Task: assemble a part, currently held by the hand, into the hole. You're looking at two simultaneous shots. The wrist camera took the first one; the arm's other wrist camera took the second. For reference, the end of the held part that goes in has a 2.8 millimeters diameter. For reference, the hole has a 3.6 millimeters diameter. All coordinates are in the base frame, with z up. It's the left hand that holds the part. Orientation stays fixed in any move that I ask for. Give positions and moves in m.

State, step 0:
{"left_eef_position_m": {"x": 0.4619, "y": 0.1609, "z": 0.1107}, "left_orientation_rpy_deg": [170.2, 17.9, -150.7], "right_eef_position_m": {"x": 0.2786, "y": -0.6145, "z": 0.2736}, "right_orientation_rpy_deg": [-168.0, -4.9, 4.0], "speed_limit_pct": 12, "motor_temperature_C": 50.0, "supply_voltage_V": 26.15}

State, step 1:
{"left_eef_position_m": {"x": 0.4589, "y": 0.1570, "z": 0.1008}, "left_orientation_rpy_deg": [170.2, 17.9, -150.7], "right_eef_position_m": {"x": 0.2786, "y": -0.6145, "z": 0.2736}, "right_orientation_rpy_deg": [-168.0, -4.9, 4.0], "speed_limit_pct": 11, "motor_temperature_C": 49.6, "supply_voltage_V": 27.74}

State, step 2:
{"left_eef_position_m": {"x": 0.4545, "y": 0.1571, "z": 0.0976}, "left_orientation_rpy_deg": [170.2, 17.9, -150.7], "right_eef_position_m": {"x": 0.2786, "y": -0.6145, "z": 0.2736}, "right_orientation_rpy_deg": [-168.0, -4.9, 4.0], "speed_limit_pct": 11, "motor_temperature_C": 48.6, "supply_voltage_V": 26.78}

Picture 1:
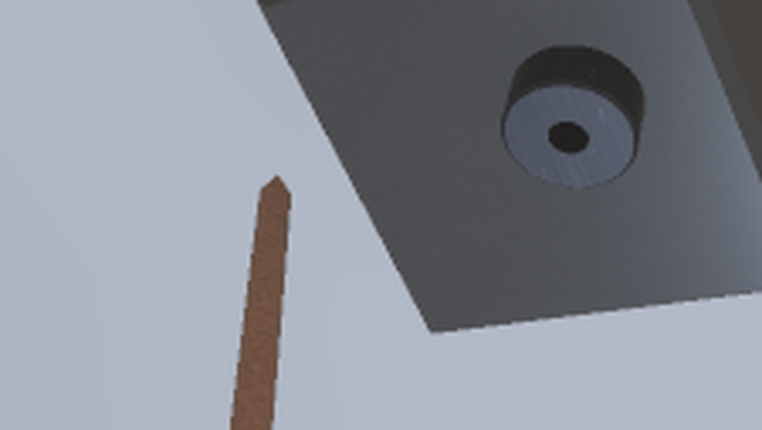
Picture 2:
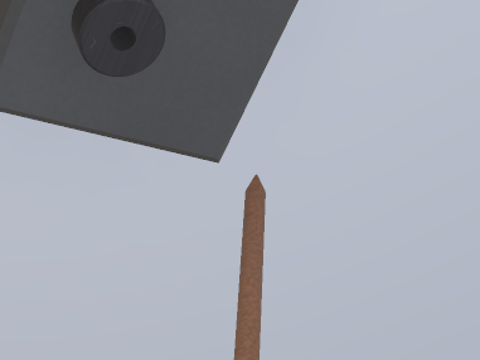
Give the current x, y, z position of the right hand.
{"x": 0.2786, "y": -0.6145, "z": 0.2736}
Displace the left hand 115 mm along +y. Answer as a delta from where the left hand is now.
{"x": 0.0000, "y": 0.1150, "z": 0.0000}
